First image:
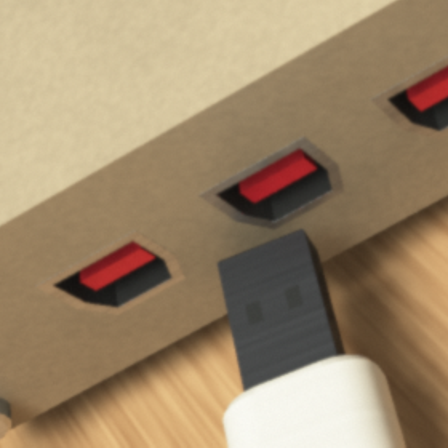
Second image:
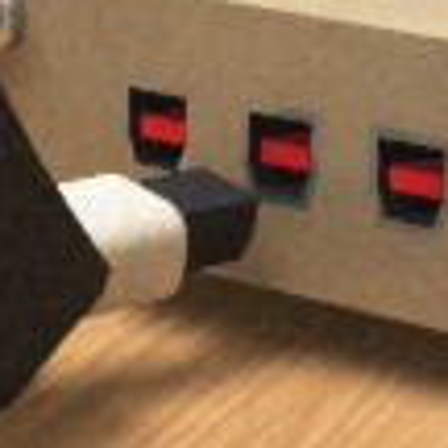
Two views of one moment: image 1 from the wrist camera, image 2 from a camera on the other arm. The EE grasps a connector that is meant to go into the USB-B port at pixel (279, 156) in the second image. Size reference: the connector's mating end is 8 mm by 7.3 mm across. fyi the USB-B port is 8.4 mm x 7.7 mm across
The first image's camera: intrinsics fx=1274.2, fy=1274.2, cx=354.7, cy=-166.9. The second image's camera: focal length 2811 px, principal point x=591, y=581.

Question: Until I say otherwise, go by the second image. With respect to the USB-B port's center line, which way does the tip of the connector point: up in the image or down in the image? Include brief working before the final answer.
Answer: Tip at x=227, y=215
10 mm back along its center line: x=155, y=231
If it were straight, that would be at x=155, y=227
The difference has a component of 3.8 px down in the image
At about 10.43 px/mm, that's 3.8 / 10.43 = 0.4 mm
Its tail end leans asin(0.4 / 10) = 2° that way, so its tip points up in the image
Answer: up

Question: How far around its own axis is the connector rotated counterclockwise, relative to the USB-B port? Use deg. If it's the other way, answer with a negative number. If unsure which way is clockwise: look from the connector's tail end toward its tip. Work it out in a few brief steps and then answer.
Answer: Across its tip, its midline runs from x=221, y=248 to x=233, y=181
Matched to the USB-B port, that would run from x=227, y=250 to x=227, y=179
So it's rolled about 13° clockwise
Answer: -13

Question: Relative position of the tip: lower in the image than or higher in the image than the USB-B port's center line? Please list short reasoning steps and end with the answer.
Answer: Tip at x=227, y=215, USB-B port at x=279, y=156
Gap along the axis ≈ 1.6 mm
Pushed straight in, it lands at x=238, y=213
Its miss has a component of 49.4 px down in the image
Scale that way ≈ 10.21 px/mm
Offset = 49.4 / 10.21 = 4.8 mm
Answer: lower

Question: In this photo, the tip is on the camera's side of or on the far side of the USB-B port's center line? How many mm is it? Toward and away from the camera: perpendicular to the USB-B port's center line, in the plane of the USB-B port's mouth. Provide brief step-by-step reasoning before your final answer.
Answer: The second image: tip at x=227, y=215, USB-B port at x=279, y=156
The first image: tip at x=272, y=260, USB-B port at x=280, y=188
Let g be the gap along the axis, d the offset away from the second image's camera, and s the offset downward in the second image
s ≈ 4.8 mm
In the second image it looks 6.1 mm out along the axis: 0.69 g + 0.73 d - 0.01 s = 6.1
In the first image it looks -2.2 mm across the axis (right is positive): -0.77 d + 0.64 s = -2.2
Solving: g = 1.7 mm, d = 6.8 mm
Answer: far side, 6.8 mm

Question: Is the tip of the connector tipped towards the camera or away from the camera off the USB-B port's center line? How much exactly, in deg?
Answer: towards, 1°
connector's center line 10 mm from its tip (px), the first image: x=298, y=369
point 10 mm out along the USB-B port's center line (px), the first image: x=307, y=295
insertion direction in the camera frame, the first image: [-0.25, -0.65, 0.72]
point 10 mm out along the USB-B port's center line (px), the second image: x=208, y=167
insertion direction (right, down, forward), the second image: [0.60, -0.22, 0.77]
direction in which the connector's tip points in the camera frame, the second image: [0.60, -0.26, 0.75]
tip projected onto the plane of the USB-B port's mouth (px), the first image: x=268, y=244

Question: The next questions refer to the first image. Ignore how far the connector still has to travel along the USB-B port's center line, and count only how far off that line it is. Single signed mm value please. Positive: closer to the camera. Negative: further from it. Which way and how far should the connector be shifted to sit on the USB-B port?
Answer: 8.2
